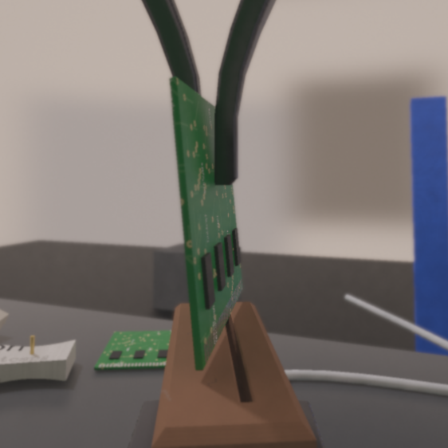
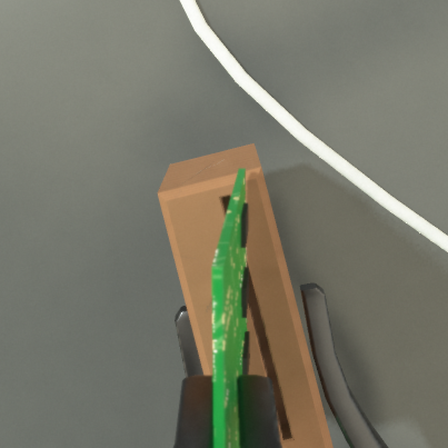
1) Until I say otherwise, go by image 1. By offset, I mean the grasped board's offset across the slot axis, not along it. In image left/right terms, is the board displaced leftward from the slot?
Yes
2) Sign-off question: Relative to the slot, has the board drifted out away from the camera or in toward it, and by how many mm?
Out away from the camera, 7.2 mm
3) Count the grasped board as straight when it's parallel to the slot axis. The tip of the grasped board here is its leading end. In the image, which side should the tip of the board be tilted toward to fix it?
Left
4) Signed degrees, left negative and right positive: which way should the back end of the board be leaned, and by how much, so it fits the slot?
+5°
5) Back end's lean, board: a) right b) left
b
